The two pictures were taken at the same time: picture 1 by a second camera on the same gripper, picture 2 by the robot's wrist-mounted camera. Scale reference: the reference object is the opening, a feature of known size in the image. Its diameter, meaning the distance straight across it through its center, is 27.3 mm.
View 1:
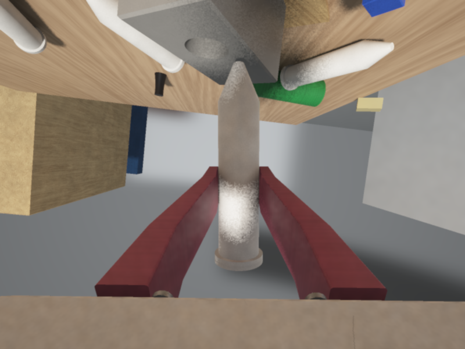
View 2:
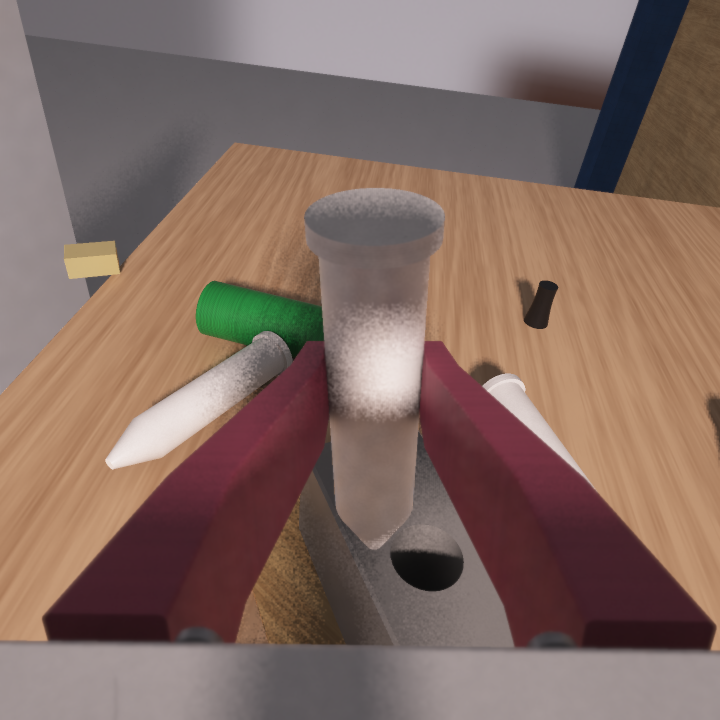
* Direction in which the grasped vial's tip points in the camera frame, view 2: [0.02, 0.79, 0.62]
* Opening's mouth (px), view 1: (207, 49)
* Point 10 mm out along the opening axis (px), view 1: (205, 65)

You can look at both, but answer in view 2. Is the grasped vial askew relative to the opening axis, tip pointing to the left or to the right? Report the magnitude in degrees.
Right, 6°

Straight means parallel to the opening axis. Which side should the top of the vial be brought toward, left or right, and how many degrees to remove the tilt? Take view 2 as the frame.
Right, 6°
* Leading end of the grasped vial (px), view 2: (374, 541)
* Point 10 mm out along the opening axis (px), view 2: (431, 540)
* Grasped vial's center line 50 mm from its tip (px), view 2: (374, 445)
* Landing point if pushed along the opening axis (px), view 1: (239, 52)
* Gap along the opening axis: 0.64 cm
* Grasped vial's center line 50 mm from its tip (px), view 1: (238, 145)
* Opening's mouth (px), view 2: (427, 556)
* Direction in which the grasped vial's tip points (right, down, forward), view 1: [0.00, -1.00, -0.07]
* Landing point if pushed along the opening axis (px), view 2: (372, 551)
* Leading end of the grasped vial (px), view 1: (238, 63)

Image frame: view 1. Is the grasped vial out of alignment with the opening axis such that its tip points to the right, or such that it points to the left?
Left

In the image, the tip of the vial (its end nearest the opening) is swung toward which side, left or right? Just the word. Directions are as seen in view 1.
left

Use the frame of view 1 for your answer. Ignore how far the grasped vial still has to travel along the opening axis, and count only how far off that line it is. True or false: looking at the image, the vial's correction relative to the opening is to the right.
False

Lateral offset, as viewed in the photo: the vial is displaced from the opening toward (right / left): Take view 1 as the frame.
Right

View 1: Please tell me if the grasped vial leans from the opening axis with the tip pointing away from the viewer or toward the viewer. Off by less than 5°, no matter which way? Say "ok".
ok

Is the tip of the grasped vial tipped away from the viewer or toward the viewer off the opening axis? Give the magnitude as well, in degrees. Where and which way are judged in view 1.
0°

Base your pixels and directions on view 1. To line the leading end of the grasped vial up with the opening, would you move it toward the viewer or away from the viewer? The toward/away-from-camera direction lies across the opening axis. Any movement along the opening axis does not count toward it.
Away

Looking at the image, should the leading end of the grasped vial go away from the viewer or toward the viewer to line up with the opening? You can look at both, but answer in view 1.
Away
